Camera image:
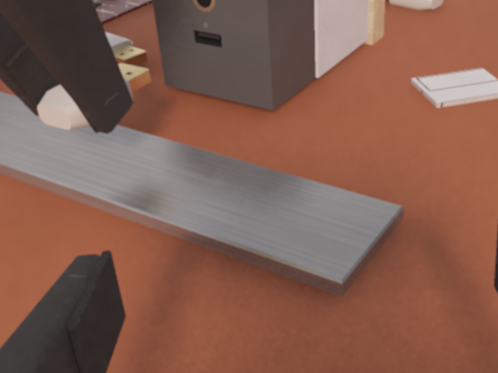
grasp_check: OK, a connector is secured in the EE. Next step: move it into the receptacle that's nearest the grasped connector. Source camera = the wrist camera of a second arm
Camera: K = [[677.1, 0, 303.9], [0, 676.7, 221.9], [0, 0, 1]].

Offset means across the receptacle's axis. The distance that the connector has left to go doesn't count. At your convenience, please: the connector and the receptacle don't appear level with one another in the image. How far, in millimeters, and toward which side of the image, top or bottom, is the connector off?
Toward the top, 2 mm
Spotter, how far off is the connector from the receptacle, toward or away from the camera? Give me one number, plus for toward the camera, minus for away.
+2 mm
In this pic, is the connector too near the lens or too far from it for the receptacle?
Too near
